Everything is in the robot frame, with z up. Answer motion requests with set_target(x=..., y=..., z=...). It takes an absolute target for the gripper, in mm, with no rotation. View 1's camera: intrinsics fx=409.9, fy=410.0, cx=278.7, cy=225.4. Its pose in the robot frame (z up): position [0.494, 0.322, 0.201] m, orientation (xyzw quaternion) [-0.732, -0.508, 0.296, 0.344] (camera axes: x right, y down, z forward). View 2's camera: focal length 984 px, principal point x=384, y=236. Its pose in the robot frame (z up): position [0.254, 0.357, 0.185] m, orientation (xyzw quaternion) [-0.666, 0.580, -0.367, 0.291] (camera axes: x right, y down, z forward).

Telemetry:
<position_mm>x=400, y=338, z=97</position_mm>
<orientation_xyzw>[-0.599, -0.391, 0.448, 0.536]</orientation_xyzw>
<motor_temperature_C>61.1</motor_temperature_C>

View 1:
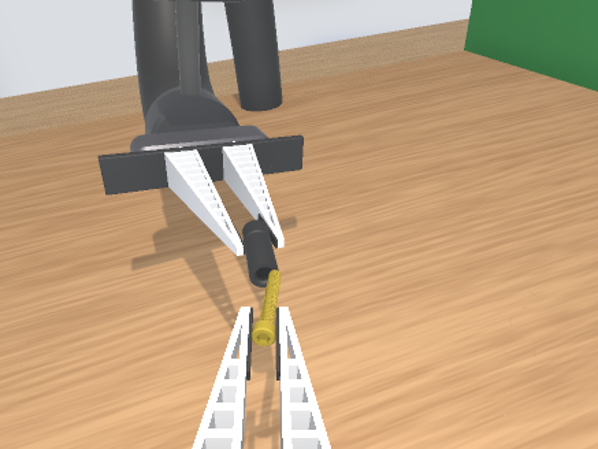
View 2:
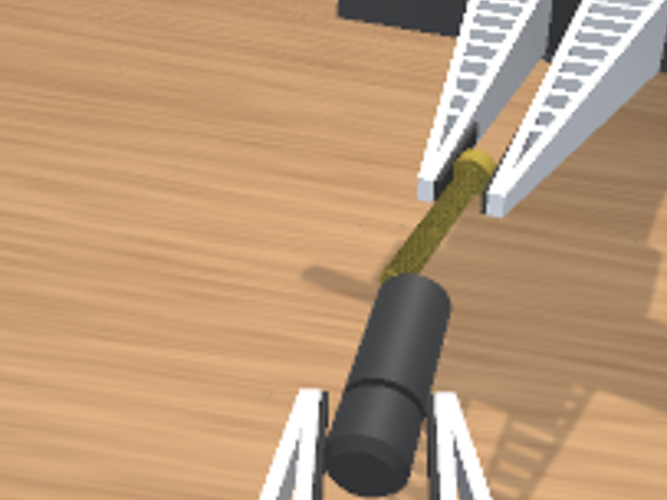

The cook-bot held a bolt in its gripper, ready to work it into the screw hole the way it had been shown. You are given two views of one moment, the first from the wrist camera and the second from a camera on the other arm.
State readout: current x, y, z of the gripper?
x=400, y=338, z=97

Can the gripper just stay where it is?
set_target(x=400, y=338, z=97)

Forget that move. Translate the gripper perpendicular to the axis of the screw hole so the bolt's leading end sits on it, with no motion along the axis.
set_target(x=399, y=334, z=96)
